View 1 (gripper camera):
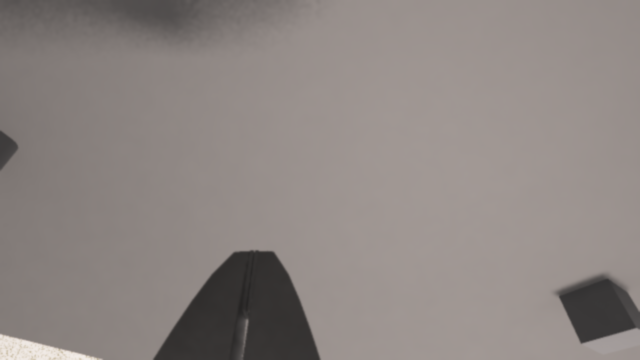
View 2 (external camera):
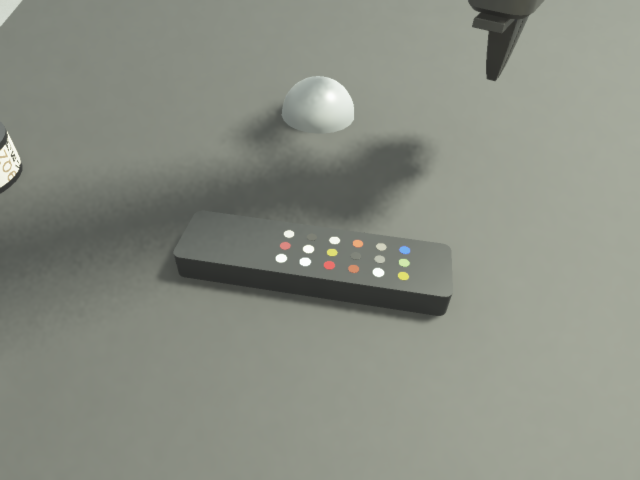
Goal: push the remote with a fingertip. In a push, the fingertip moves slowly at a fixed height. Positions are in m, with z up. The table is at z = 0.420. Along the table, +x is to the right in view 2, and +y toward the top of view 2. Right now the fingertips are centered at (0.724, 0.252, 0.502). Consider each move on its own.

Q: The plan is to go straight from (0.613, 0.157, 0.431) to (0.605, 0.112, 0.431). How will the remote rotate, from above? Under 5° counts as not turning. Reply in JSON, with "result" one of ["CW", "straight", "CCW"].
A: {"result": "CW"}

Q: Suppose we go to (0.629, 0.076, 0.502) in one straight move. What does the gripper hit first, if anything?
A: Nothing

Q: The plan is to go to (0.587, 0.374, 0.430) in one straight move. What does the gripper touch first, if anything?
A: The dome

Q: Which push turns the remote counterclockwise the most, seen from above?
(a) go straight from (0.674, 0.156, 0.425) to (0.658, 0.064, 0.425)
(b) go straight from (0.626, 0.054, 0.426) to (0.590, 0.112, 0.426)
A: (b)

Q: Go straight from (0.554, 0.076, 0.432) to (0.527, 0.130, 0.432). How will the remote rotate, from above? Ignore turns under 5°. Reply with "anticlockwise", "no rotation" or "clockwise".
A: clockwise

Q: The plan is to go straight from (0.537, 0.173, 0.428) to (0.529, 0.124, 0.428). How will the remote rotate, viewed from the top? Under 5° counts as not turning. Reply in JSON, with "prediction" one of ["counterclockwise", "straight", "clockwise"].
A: {"prediction": "counterclockwise"}

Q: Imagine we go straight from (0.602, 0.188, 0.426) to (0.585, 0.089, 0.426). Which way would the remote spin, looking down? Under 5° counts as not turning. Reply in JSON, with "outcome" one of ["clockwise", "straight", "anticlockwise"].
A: {"outcome": "clockwise"}

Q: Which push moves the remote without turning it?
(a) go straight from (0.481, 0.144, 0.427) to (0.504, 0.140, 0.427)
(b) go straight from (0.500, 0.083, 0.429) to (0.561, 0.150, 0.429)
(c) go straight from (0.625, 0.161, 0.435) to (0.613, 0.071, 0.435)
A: (a)
